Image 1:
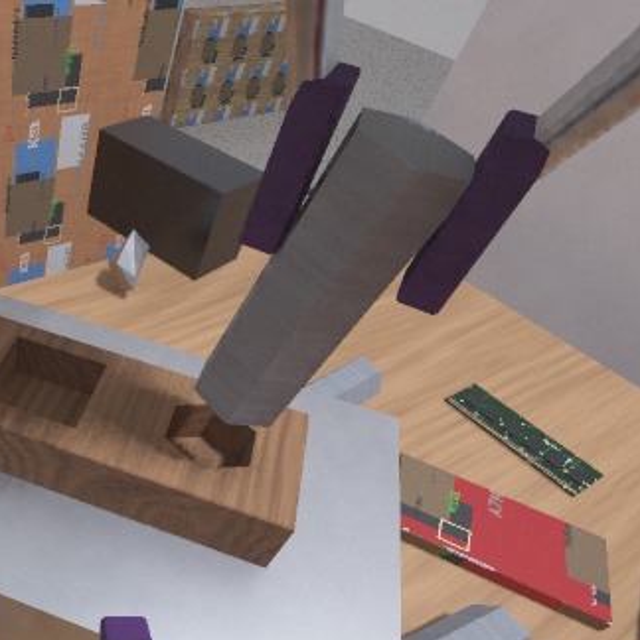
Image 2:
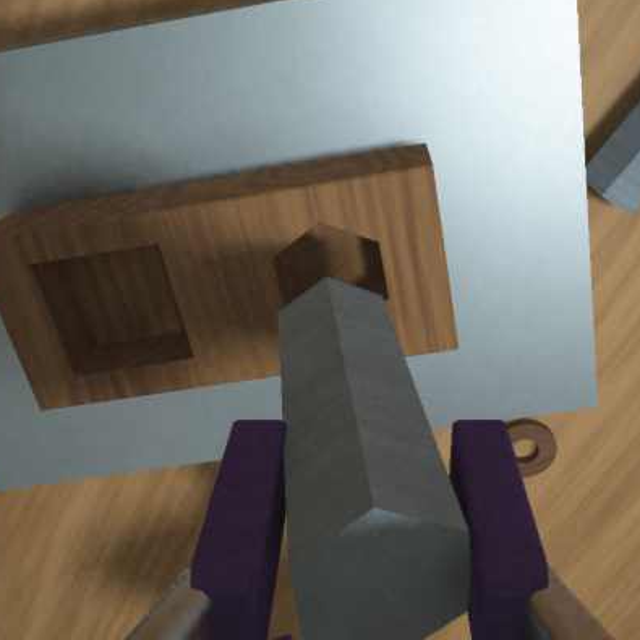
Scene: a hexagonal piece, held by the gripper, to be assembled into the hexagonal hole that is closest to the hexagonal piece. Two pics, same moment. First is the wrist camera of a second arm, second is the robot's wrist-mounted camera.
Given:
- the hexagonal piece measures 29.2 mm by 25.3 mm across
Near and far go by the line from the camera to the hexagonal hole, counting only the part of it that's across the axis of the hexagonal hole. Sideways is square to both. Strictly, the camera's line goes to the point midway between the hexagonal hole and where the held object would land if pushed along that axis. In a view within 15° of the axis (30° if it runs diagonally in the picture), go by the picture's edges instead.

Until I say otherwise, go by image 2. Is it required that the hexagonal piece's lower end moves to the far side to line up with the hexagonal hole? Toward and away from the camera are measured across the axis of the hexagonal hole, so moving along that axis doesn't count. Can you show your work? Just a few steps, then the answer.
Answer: Image 2: tip at x=334, y=330, hexagonal hole at x=331, y=278
Image 1: tip at x=236, y=393, hexagonal hole at x=211, y=434
Let g be the gap along the axis, d the offset away from image 2's camera, and s the offset to the right in image 2
s ≈ 2.2 mm
In image 2 it looks 12.4 mm out along the axis: 0.43 g + 0.9 d - 0.01 s = 12.4
In image 1 it looks 14.5 mm out along the axis: 0.73 g - 0.67 d - 0.12 s = 14.5
Solving: g = 22.9 mm, d = 2.9 mm
Answer: no

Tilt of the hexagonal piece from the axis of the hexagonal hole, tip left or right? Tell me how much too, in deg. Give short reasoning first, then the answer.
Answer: Tip at x=334, y=330
50 mm back along its center line: x=360, y=463
If it were straight, that would be at x=320, y=469
The difference has a component of 38.6 px right
At about 5.62 px/mm, that's 38.6 / 5.62 = 6.9 mm
Its back end leans asin(6.9 / 50) = 8° that way, so its tip points left
Answer: 8° left

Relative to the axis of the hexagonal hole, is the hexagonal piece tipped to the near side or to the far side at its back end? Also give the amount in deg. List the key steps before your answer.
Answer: Tip at x=334, y=330
50 mm back along its center line: x=360, y=463
If it were straight, that would be at x=320, y=469
The difference has a component of 7.8 px to the near side
At about 4.51 px/mm, that's 7.8 / 4.51 = 1.7 mm
Its back end leans asin(1.7 / 50) = 2° that way, so its tip points to the far side
Answer: 2° to the near side

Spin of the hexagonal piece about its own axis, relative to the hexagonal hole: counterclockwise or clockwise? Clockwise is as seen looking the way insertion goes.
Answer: clockwise

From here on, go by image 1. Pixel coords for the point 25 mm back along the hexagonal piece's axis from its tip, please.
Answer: x=280, y=333

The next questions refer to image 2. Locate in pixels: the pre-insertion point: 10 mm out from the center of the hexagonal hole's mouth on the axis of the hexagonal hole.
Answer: x=329, y=295

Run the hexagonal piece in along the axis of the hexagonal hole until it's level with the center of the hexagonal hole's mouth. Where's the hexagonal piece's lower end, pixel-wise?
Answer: x=338, y=289

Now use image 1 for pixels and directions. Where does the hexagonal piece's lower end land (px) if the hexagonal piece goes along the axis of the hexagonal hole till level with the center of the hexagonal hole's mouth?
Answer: x=213, y=442
